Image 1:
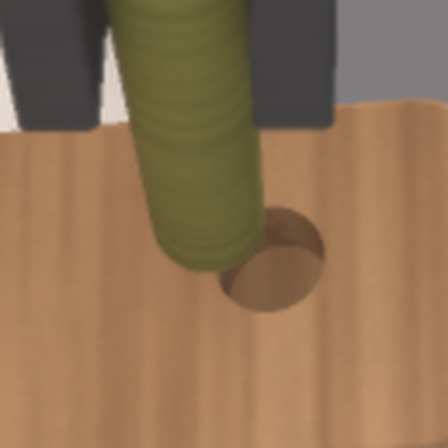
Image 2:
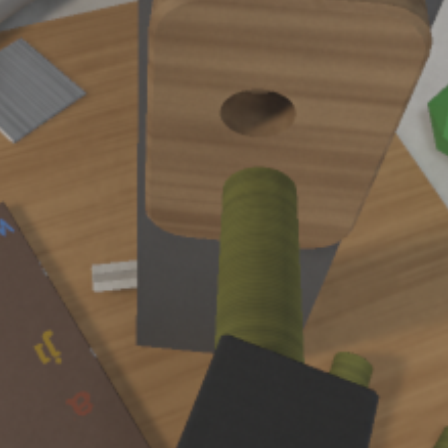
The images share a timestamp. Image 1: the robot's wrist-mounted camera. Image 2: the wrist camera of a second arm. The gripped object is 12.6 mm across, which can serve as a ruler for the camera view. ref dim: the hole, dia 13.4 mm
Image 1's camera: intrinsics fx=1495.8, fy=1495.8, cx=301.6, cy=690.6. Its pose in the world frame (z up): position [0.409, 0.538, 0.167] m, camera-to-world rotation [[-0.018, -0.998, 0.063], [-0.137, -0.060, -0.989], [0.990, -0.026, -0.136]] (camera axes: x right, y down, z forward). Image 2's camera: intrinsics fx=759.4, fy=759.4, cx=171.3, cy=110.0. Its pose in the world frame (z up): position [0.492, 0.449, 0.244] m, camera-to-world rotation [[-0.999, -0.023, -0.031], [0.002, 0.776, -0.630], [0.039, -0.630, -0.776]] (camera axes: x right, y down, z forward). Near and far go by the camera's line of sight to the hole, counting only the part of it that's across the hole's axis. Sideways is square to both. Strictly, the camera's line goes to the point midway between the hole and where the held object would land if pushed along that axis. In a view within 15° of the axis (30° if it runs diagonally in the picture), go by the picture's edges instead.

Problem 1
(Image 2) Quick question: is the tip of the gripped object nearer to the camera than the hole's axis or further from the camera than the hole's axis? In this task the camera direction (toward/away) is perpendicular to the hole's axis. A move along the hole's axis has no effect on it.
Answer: Further
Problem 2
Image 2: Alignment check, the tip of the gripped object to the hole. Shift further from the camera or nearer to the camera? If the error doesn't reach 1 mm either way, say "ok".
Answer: Nearer
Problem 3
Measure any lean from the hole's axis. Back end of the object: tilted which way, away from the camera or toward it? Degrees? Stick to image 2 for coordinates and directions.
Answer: Toward the camera, 7.8°
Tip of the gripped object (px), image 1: (208, 219)
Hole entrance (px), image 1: (269, 259)
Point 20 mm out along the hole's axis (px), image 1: (239, 177)
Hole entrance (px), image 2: (257, 114)
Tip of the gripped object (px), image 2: (259, 192)
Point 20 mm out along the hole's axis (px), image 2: (255, 210)
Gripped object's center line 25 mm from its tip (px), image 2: (259, 321)
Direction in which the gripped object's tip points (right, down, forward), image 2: [0.09, -0.68, 0.73]
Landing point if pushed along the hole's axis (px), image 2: (260, 130)
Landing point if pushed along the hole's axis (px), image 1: (230, 270)
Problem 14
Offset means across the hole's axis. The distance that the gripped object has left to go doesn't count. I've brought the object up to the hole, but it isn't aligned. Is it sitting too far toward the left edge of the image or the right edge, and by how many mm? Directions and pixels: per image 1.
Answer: The left edge, 4.8 mm
